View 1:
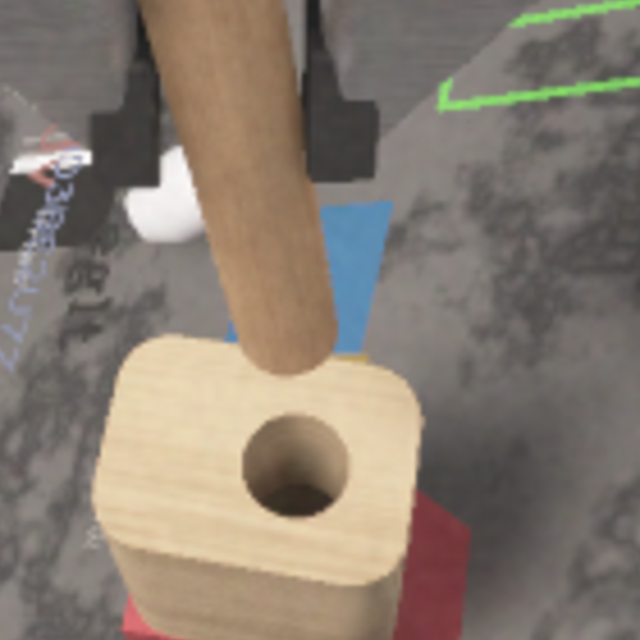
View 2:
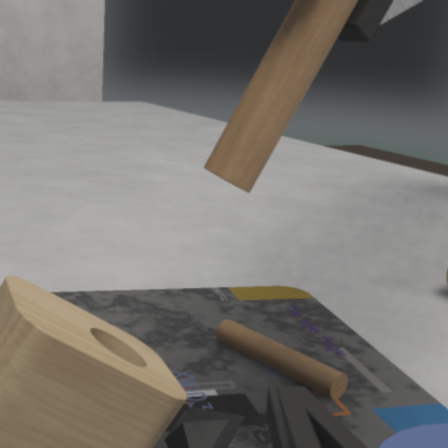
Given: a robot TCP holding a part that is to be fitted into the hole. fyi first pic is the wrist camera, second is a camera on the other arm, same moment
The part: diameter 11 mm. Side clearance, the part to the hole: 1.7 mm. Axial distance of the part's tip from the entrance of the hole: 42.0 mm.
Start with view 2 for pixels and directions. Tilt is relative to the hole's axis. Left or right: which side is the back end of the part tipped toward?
Left
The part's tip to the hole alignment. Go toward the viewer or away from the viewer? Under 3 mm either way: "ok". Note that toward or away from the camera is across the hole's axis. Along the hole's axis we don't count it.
ok
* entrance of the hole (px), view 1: (295, 465)
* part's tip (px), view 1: (287, 330)
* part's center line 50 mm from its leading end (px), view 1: (226, 61)
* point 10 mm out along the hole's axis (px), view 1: (294, 438)
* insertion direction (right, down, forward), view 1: [0.11, 0.52, 0.85]
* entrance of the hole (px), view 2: (118, 347)
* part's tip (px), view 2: (226, 180)
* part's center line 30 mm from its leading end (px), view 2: (299, 48)
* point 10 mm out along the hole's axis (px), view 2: (144, 308)
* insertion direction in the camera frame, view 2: [-0.55, 0.83, 0.12]
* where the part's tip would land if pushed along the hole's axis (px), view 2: (117, 345)
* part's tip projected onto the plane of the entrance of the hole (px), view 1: (294, 459)
